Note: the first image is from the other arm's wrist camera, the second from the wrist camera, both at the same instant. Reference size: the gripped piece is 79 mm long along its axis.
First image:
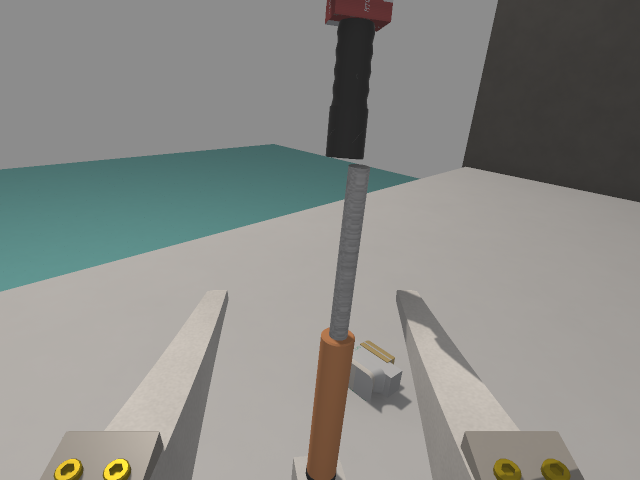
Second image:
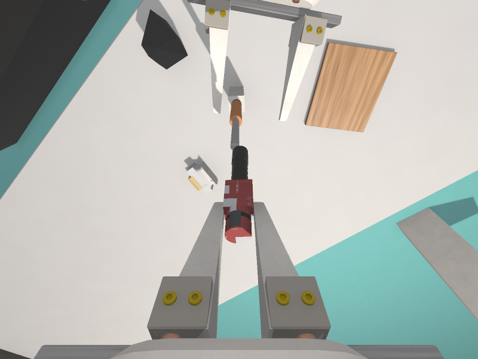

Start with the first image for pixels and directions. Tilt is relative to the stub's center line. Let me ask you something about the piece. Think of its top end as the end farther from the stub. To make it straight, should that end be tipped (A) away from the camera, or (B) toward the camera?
B
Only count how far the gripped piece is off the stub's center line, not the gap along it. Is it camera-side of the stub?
No.
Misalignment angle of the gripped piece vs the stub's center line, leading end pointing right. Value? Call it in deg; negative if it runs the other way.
1
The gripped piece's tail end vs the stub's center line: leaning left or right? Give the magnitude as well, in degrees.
Left, 1°
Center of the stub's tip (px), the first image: [359, 166]
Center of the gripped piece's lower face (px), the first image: [344, 158]
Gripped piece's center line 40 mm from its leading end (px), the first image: [356, 23]
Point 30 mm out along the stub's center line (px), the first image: [372, 64]
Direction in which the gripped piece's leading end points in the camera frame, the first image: [-0.08, 0.97, 0.23]
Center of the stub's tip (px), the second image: [234, 146]
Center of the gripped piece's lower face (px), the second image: [240, 152]
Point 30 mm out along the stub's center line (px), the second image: [234, 164]
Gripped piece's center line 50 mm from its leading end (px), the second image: [239, 197]
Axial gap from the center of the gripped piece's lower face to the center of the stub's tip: 2 mm
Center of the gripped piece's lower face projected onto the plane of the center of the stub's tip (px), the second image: [240, 151]
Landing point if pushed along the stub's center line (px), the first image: [343, 163]
